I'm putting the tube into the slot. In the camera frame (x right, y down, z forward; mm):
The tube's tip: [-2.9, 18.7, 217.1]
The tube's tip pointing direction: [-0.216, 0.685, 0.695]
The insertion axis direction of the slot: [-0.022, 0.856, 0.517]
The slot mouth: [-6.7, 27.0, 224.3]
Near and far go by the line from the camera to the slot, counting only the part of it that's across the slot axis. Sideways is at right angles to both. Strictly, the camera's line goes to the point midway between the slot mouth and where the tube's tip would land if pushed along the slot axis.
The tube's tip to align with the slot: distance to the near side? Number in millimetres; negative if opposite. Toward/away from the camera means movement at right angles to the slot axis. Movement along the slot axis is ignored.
-1.9
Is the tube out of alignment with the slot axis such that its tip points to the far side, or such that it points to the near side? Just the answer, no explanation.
far side
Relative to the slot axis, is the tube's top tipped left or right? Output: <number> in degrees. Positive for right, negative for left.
11.1
